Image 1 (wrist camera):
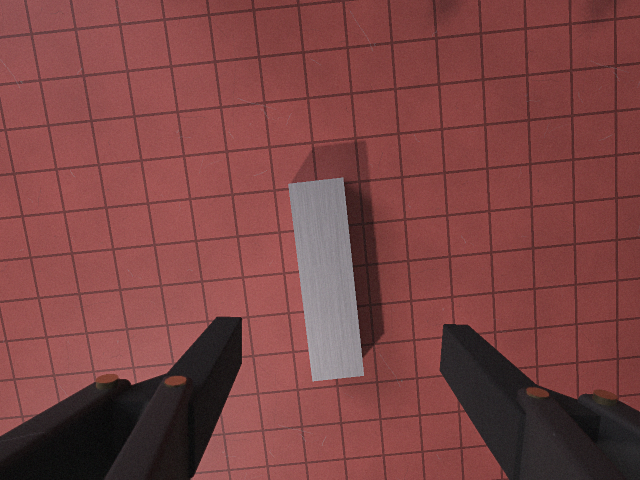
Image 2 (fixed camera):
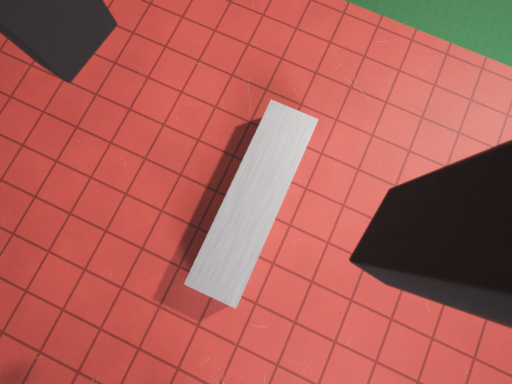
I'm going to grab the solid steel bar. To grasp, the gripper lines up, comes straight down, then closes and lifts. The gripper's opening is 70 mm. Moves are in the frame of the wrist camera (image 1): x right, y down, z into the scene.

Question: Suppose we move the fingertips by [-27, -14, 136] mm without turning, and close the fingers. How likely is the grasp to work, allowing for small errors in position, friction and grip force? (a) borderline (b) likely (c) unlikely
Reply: c

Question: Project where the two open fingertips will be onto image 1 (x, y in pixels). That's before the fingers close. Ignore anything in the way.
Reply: [237, 272] and [343, 276]

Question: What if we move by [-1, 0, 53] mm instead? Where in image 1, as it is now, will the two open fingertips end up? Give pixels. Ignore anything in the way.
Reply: [260, 315] and [407, 320]

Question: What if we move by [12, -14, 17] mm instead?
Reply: [281, 294] and [460, 300]
